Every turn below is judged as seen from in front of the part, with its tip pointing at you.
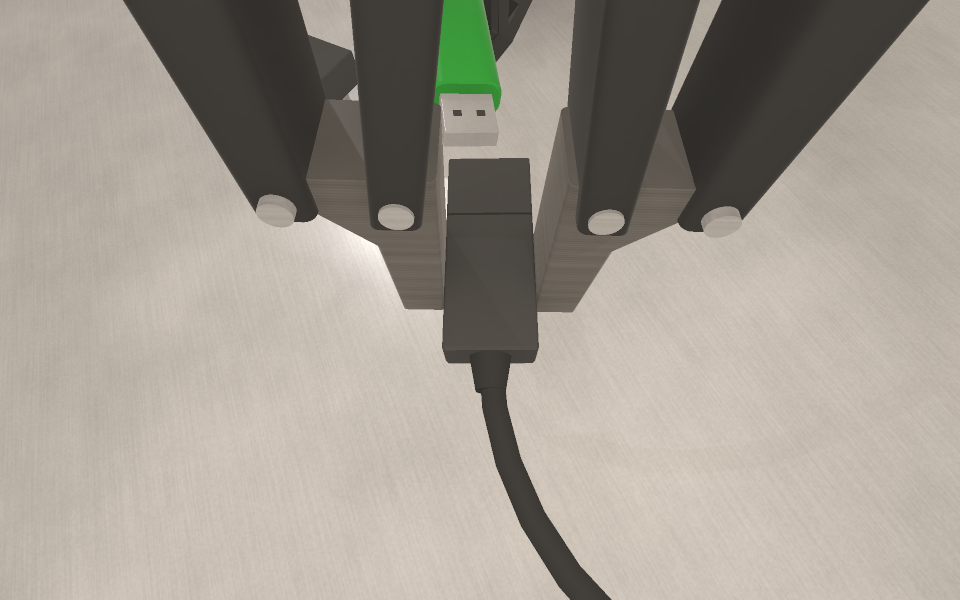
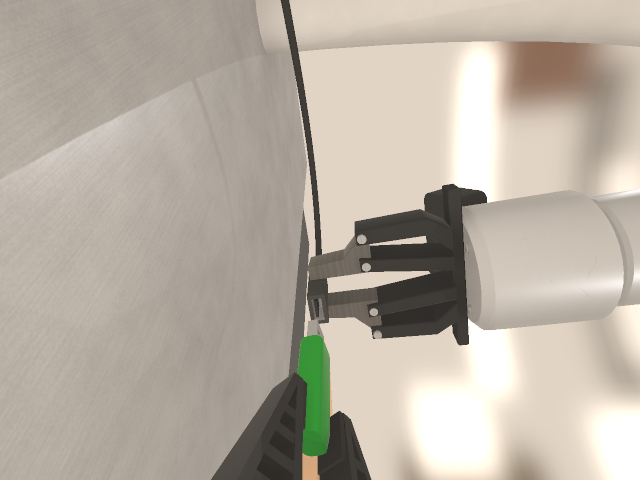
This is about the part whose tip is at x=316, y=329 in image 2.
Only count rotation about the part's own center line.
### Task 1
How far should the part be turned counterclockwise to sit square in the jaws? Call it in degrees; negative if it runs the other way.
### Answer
-27
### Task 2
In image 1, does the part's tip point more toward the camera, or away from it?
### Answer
Toward
